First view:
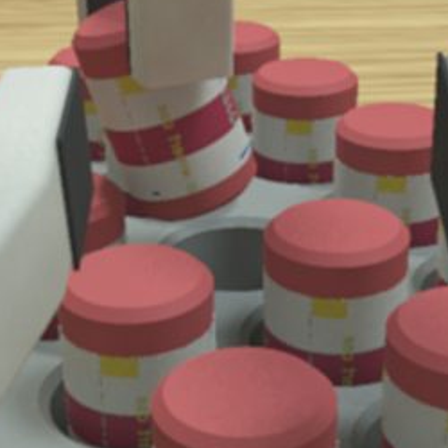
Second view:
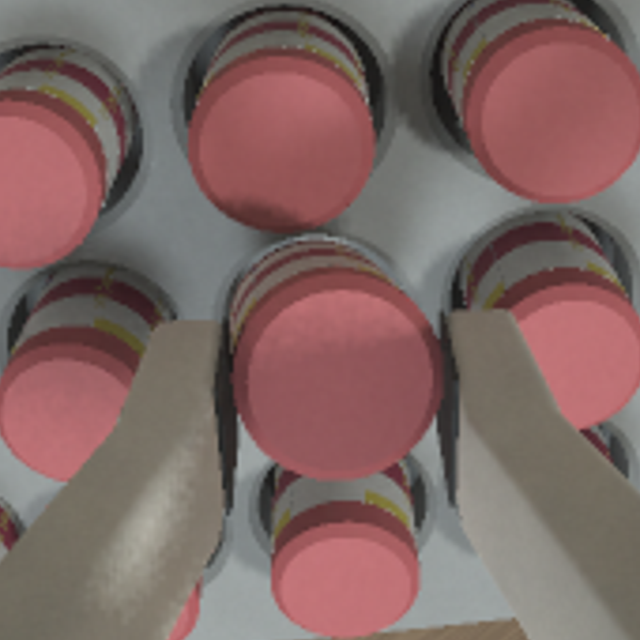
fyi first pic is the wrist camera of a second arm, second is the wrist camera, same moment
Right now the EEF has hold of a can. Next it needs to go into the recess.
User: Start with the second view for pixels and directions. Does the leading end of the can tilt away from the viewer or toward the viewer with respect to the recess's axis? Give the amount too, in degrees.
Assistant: 16.1° away
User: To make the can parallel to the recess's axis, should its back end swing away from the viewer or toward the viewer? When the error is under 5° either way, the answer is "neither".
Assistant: away
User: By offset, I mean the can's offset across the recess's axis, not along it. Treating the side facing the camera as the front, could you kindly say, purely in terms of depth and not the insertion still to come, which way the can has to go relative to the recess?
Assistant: Toward the back
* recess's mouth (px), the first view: [238, 251]
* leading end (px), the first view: [198, 193]
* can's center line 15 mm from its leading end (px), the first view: [177, 135]
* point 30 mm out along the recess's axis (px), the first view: [235, 132]
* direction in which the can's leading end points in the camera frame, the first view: [0.31, 0.86, 0.41]
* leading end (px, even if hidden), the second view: [313, 321]
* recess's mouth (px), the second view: [316, 326]
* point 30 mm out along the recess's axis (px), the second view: [317, 409]
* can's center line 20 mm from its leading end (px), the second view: [324, 345]
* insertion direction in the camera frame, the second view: [0.01, -0.55, 0.84]
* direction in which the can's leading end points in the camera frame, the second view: [-0.07, -0.29, 0.95]
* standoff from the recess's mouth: 16.8 mm
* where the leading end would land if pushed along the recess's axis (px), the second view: [313, 281]
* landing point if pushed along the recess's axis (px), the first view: [200, 259]
